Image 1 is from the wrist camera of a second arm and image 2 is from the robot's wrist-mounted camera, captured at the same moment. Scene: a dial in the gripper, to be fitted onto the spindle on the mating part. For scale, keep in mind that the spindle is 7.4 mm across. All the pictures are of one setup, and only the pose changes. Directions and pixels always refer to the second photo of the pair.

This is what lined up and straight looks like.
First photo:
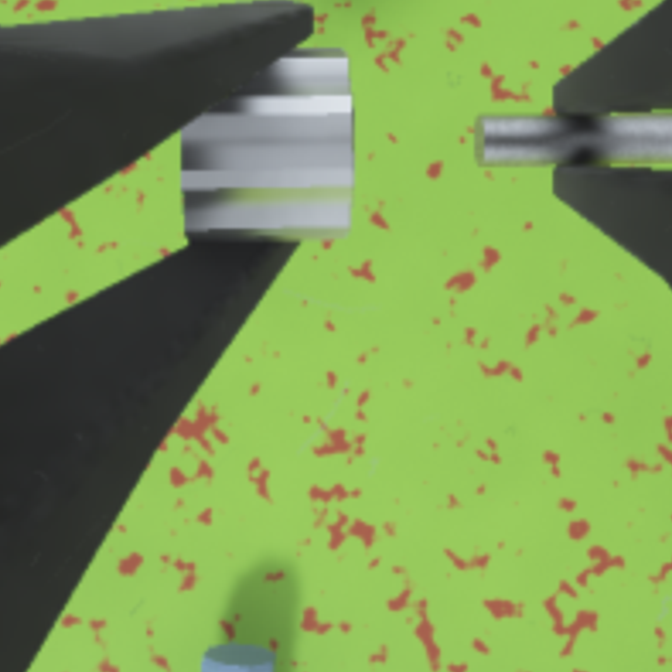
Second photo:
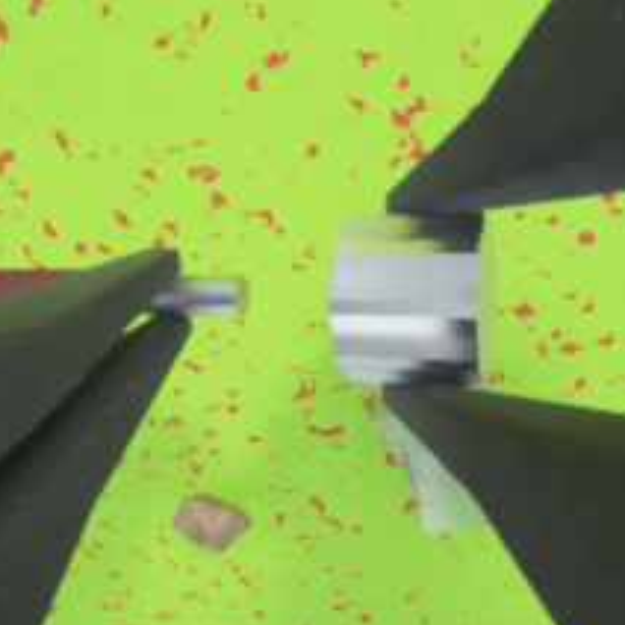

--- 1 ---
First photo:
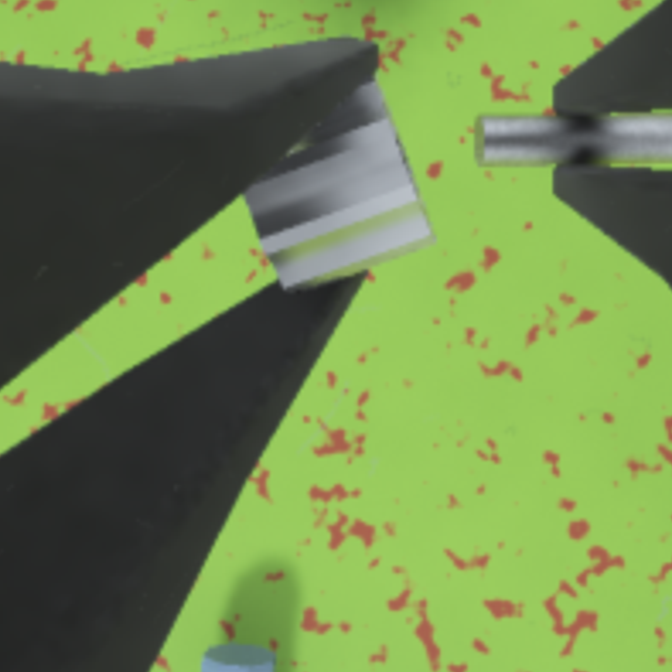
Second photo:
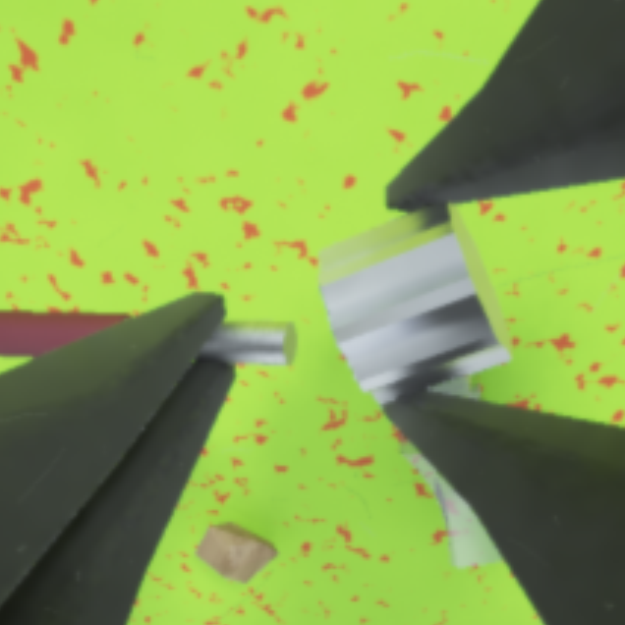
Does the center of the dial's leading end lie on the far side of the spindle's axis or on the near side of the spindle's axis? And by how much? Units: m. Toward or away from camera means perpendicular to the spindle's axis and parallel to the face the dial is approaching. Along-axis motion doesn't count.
Far side, 0.0019 m
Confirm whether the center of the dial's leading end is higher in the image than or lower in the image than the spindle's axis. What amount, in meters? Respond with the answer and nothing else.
Higher, 0.0032 m
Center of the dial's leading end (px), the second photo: (352, 325)

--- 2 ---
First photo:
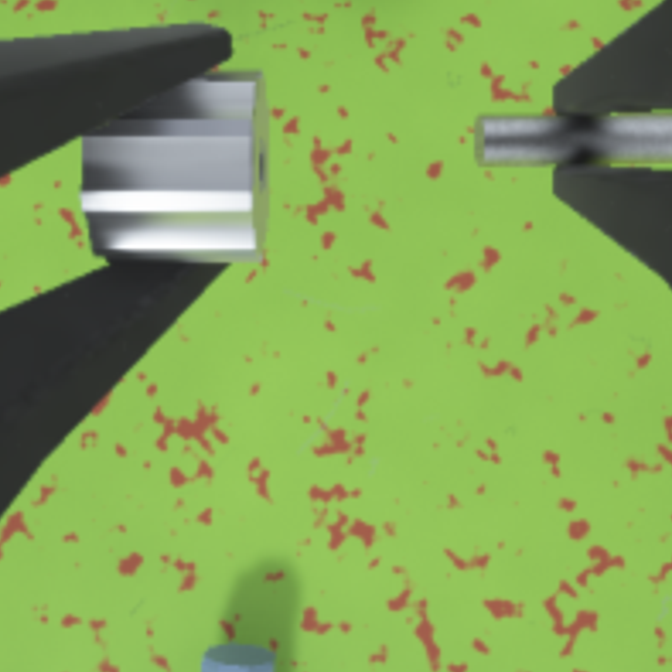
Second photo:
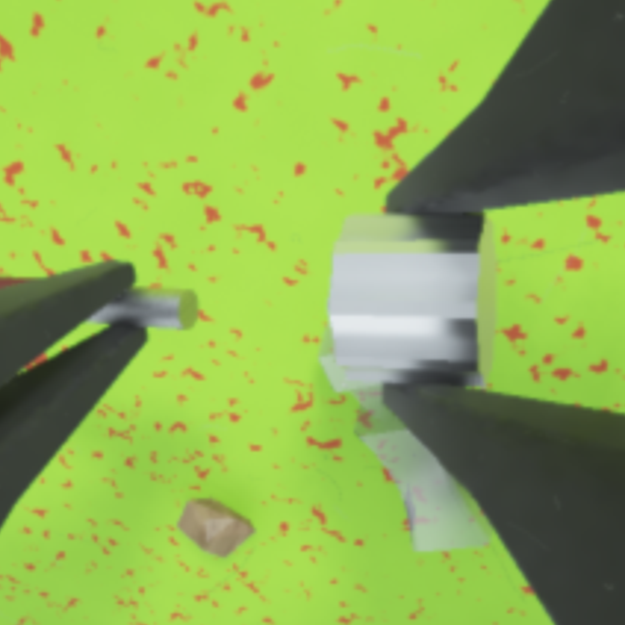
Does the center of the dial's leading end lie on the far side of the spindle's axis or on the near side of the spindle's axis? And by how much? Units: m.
Far side, 0.0003 m
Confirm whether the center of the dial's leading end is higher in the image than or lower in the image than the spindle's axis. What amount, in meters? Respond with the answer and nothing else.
Higher, 0.0035 m
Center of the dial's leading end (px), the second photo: (350, 297)
